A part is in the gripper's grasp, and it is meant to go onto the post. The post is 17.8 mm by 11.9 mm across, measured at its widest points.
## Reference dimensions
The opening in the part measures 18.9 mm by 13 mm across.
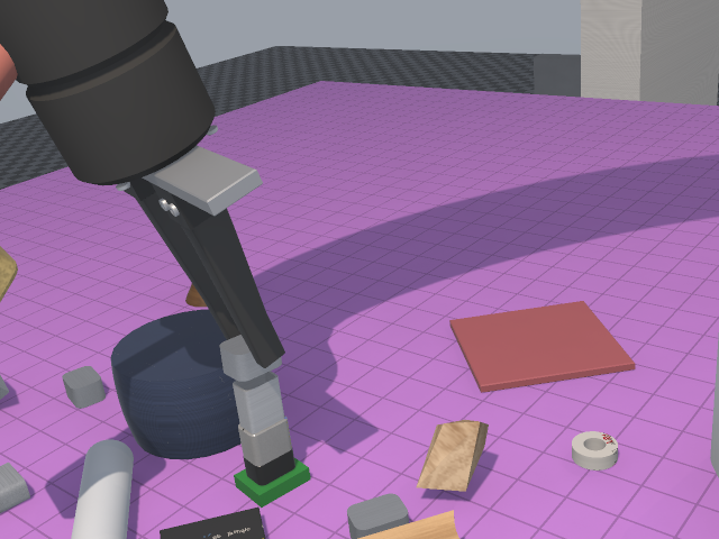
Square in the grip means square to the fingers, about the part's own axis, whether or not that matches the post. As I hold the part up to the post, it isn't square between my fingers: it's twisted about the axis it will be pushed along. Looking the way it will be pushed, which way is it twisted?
Counterclockwise
